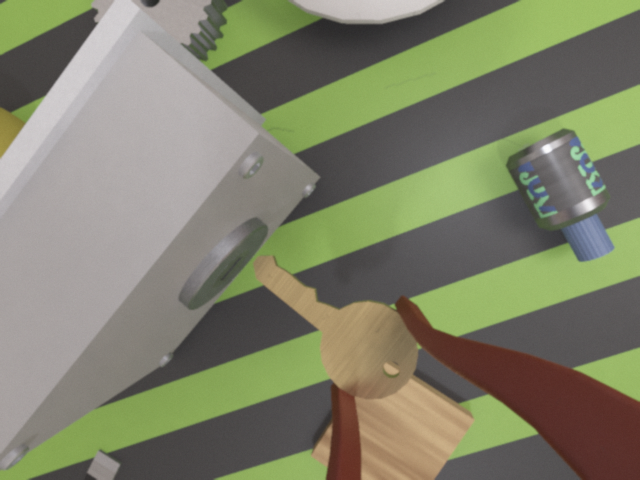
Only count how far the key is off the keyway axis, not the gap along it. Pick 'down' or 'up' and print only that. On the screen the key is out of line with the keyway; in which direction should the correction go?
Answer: down
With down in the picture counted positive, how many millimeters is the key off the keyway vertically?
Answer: -6 mm
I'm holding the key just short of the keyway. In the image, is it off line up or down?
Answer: up
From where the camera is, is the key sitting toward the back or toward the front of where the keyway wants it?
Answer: front
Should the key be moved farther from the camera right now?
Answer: Yes
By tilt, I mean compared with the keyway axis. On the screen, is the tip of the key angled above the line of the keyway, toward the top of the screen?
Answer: No
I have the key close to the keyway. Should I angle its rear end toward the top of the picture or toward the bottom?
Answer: Bottom
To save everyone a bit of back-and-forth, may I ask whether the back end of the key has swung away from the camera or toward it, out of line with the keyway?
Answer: Toward
